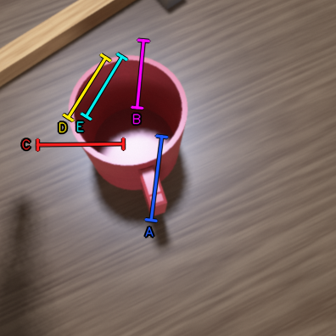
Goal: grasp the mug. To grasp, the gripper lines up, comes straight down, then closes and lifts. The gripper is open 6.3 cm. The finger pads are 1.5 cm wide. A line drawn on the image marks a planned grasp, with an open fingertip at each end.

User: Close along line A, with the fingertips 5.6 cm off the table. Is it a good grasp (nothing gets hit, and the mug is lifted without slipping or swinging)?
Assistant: Yes
